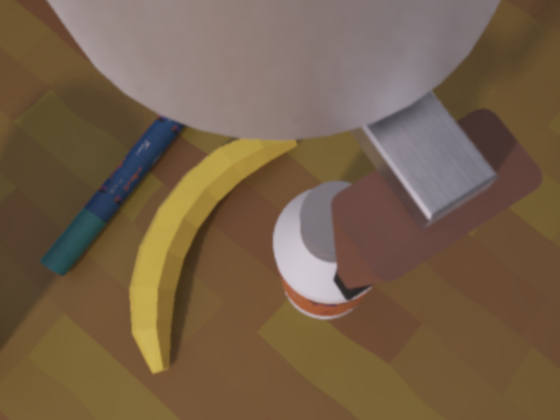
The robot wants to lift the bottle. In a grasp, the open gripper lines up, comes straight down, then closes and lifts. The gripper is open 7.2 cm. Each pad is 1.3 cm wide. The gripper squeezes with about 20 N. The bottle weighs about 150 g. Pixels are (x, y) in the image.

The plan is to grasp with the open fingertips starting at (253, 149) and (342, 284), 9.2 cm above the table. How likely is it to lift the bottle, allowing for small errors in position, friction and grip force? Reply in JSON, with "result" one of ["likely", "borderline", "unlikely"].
{"result": "borderline"}
